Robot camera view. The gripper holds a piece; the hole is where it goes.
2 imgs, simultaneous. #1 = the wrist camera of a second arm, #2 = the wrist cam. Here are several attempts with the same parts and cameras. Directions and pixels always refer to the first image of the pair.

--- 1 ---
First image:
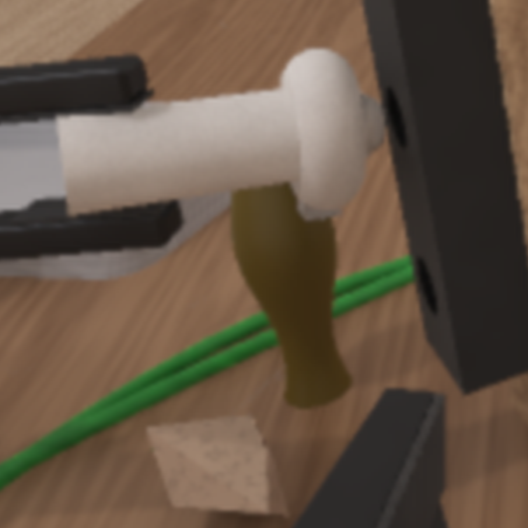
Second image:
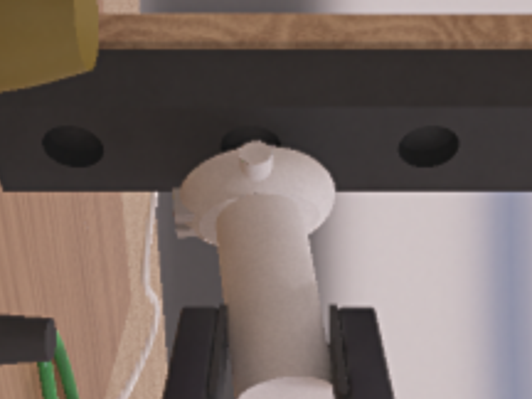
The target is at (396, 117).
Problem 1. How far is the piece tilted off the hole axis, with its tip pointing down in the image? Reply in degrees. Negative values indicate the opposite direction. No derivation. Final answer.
7

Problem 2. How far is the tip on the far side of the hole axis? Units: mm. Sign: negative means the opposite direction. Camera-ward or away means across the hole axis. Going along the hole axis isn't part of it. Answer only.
0.0
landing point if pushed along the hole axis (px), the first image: (396, 117)
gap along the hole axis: 4.0 mm

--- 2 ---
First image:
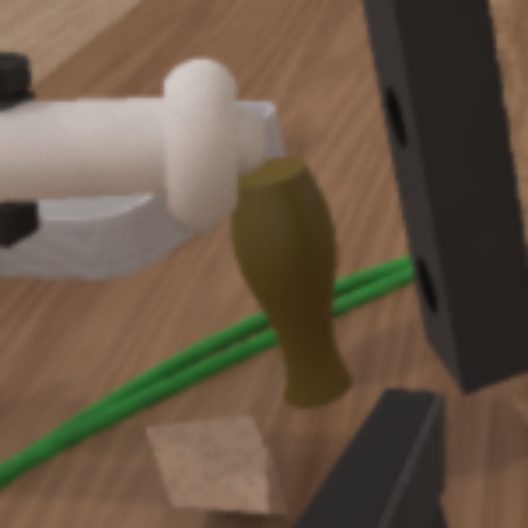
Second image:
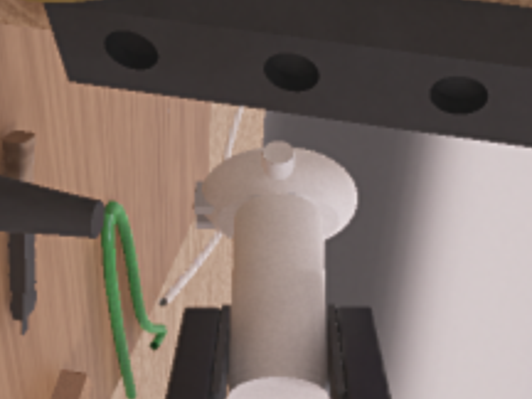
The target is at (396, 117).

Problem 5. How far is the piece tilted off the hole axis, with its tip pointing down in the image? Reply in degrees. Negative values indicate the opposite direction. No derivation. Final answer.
13

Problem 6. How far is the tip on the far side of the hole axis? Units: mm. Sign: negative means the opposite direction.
0.9
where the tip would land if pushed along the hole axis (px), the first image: (392, 107)
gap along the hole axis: 29.4 mm

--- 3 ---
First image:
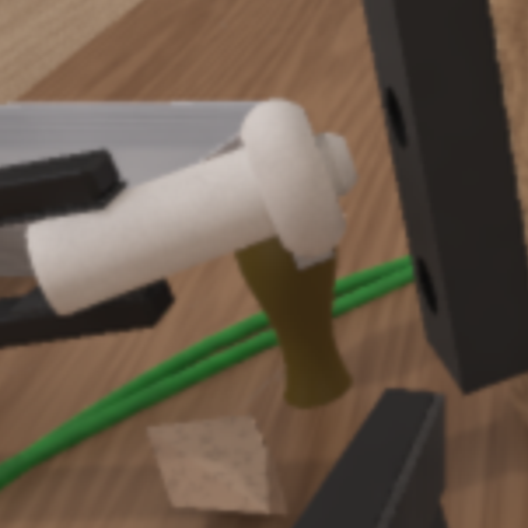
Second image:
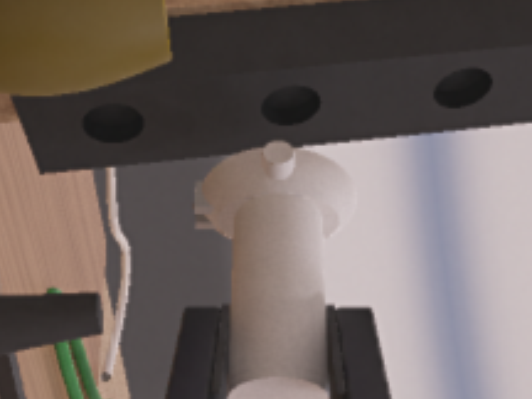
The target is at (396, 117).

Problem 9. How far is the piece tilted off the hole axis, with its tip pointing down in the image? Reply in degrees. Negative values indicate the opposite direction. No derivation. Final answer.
-5

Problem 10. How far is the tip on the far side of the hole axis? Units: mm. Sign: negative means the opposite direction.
-2.3
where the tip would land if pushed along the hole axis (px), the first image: (405, 143)
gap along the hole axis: 12.6 mm

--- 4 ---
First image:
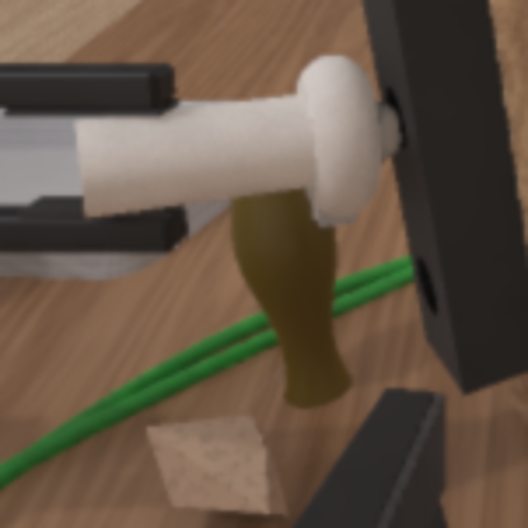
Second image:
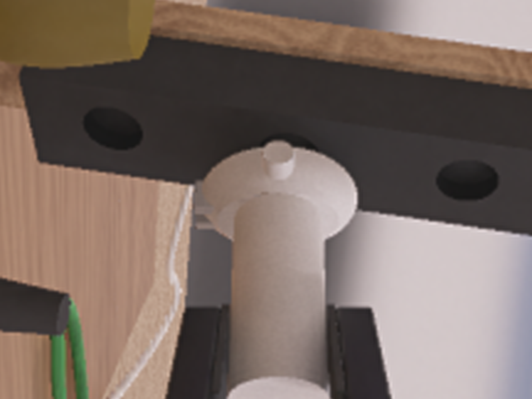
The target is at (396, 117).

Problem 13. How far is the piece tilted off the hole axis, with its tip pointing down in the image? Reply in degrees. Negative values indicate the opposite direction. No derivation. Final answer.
8
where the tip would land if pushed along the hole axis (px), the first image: (398, 128)
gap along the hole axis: 1.2 mm

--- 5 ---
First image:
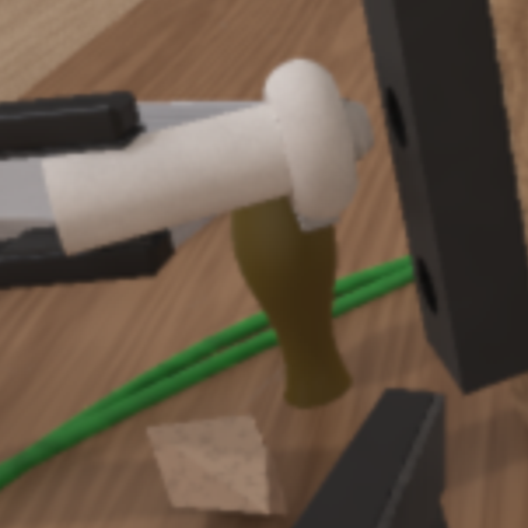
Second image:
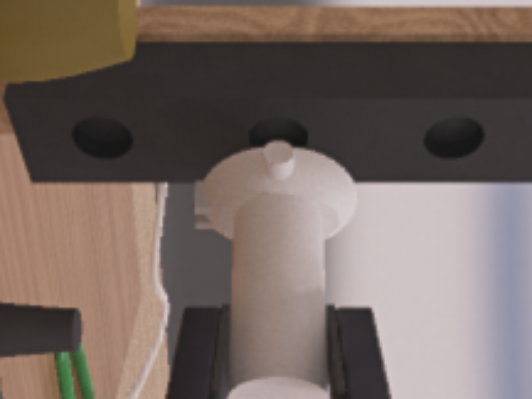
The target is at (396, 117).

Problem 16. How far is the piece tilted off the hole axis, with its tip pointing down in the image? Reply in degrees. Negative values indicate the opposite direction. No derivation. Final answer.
0

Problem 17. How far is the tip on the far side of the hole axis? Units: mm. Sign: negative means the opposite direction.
0.0
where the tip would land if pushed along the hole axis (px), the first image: (396, 117)
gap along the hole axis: 6.9 mm

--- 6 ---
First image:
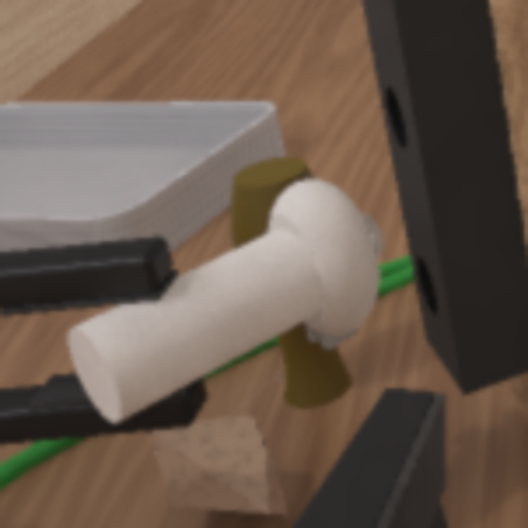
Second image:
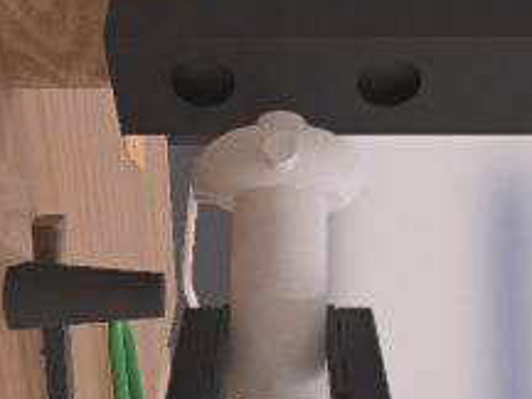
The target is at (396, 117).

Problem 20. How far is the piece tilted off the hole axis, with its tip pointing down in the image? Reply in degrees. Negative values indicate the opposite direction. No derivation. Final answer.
-9

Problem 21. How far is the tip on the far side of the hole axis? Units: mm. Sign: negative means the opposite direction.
8.2
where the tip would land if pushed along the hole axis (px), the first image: (416, 220)
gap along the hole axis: 11.2 mm
